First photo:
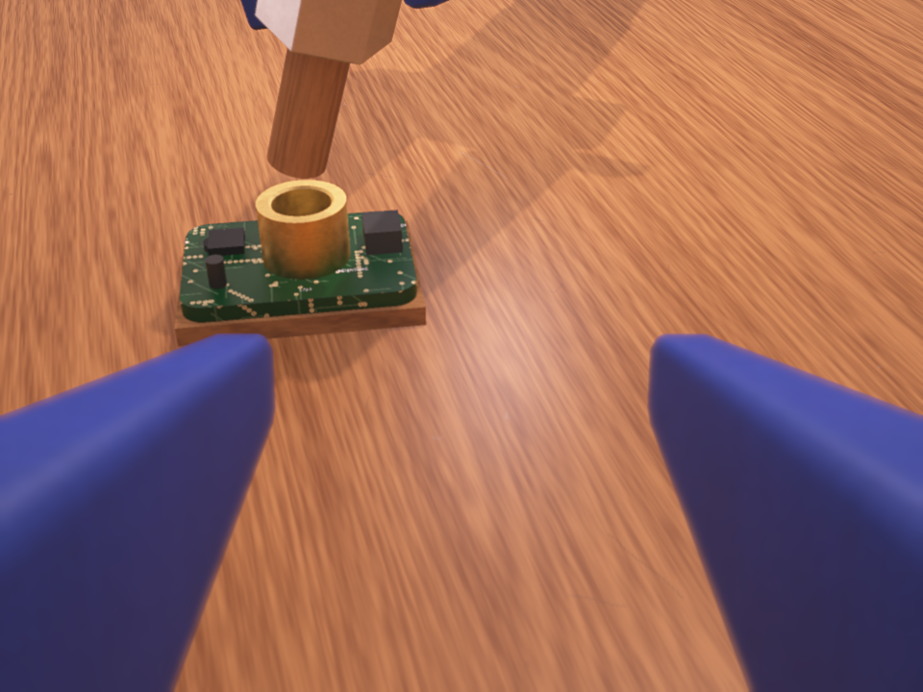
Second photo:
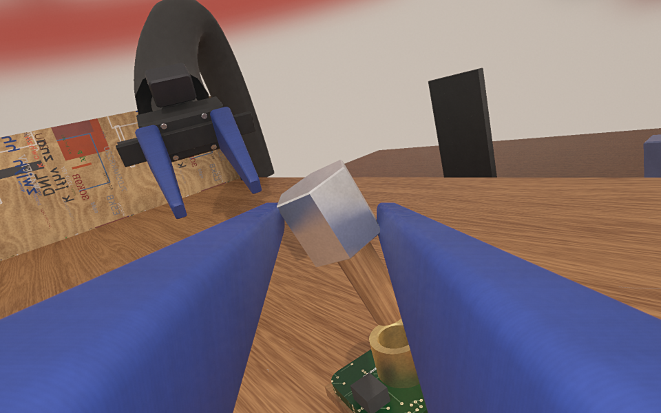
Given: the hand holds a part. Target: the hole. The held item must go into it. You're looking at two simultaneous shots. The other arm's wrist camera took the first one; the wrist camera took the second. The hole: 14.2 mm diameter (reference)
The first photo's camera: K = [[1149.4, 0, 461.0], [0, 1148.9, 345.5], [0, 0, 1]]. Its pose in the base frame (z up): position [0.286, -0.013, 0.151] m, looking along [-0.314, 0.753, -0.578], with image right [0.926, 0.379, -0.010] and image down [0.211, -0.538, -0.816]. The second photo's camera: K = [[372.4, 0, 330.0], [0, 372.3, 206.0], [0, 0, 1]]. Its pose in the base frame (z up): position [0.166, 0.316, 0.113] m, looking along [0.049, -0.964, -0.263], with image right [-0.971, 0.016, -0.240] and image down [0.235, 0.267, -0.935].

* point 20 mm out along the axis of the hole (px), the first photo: (292, 121)
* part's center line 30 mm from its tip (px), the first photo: (321, 43)
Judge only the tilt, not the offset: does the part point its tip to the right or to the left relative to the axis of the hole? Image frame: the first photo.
left
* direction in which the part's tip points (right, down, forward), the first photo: [-0.27, 0.73, 0.62]
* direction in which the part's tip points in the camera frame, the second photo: [0.51, 0.82, 0.26]
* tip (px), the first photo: (296, 161)
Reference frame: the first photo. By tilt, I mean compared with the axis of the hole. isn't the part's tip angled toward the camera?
no
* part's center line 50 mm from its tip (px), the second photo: (322, 201)
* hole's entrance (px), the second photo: (396, 335)
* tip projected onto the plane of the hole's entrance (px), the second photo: (396, 335)
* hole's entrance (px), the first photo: (301, 200)
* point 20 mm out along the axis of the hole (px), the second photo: (385, 289)
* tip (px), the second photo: (391, 312)
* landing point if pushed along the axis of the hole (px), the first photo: (300, 200)
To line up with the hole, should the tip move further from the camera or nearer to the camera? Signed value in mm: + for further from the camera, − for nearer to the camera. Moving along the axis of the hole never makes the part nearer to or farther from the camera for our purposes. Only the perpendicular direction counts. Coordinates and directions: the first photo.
0.0
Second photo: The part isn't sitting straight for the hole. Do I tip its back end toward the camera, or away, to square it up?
Away
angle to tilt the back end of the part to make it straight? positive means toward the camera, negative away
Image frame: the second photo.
-2.3°
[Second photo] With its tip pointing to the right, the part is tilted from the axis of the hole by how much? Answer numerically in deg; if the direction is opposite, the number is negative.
16.6
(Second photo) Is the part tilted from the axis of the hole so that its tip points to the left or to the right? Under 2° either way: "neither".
right
